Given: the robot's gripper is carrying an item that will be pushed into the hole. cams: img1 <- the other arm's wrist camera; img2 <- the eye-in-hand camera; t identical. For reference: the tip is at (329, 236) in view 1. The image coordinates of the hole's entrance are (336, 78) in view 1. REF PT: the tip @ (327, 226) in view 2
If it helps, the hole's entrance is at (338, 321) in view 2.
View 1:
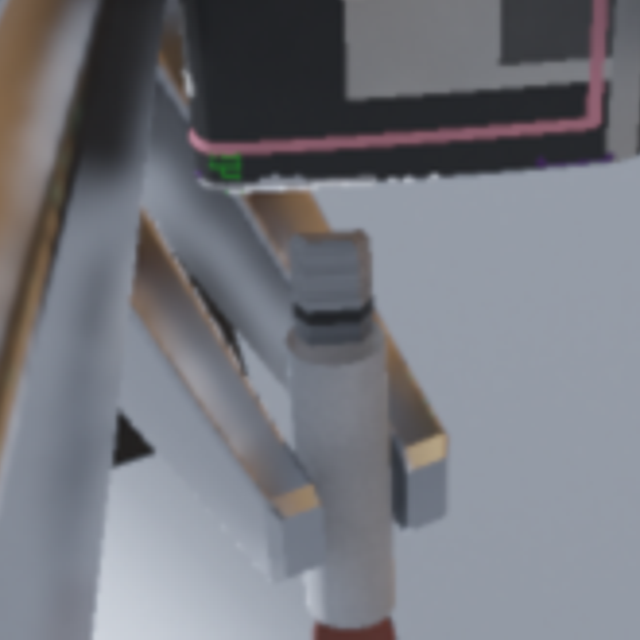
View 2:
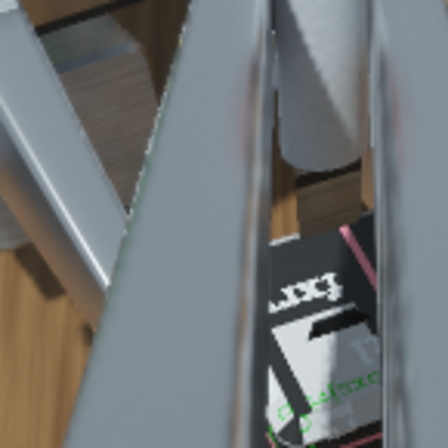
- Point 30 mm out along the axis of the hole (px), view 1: (346, 352)
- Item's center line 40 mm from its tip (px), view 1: (349, 572)
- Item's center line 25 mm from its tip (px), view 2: (321, 23)
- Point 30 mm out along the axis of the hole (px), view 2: (344, 127)
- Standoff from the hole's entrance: 15 mm
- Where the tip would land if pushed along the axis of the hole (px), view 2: (325, 318)
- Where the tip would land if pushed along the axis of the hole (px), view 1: (322, 87)
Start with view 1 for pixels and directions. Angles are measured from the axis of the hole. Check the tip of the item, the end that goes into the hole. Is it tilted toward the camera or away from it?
Away from it
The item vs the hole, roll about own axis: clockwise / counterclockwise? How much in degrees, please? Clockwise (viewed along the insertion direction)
Counterclockwise, 0.3°
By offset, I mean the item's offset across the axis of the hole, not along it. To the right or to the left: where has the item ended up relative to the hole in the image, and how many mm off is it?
To the left, 1 mm
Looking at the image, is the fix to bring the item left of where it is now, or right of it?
The fix is to bring it right.
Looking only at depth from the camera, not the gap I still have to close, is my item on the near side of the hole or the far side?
It's on the near side.
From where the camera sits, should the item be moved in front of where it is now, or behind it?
behind
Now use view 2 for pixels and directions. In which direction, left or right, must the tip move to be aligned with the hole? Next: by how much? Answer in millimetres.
Right, 1 mm
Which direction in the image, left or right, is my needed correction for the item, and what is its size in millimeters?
Right, 1 mm
